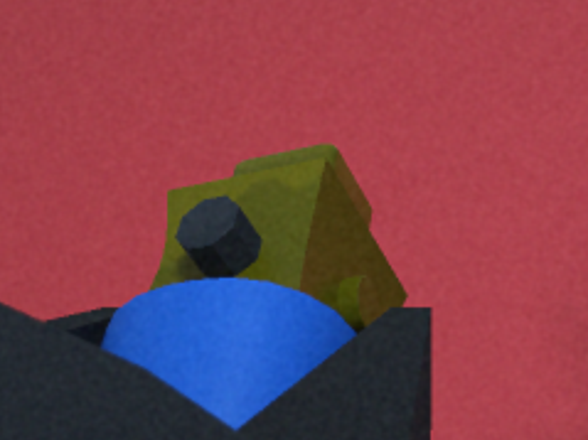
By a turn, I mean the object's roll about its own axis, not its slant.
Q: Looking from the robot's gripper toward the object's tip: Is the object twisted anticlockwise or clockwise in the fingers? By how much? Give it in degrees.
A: 16° anticlockwise
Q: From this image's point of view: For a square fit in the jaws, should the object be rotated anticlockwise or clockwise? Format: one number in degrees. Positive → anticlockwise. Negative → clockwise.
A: -16
